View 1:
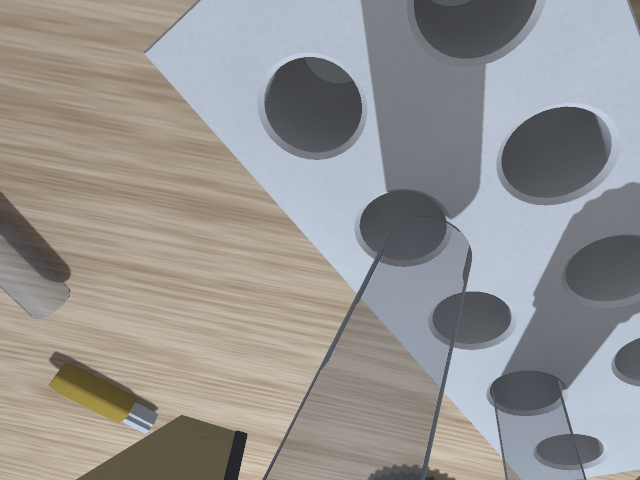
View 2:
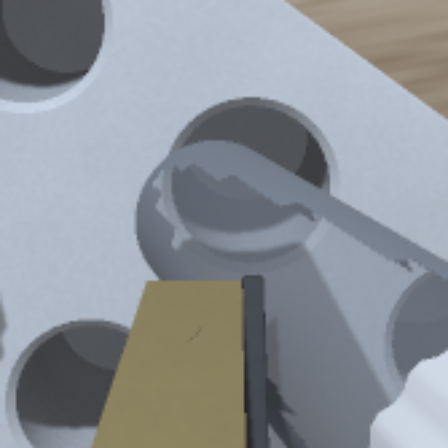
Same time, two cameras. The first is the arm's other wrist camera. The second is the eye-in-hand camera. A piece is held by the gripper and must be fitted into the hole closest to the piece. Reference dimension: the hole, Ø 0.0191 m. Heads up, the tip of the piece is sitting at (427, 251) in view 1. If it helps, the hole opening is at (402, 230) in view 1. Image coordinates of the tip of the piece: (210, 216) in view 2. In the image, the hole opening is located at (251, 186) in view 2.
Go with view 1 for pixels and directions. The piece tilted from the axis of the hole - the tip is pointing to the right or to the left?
right
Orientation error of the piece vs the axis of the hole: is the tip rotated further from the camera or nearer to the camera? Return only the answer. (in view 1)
further
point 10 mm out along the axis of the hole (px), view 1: (401, 259)
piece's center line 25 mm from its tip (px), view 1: (398, 332)
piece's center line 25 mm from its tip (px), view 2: (270, 269)
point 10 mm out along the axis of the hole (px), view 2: (253, 202)
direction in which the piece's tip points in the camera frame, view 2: [-0.23, -0.13, 0.96]
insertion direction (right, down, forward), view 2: [0.00, -0.14, 0.99]
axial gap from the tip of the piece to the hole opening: 7.4 mm
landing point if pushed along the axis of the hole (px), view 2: (211, 204)
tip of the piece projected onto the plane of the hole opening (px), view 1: (426, 230)
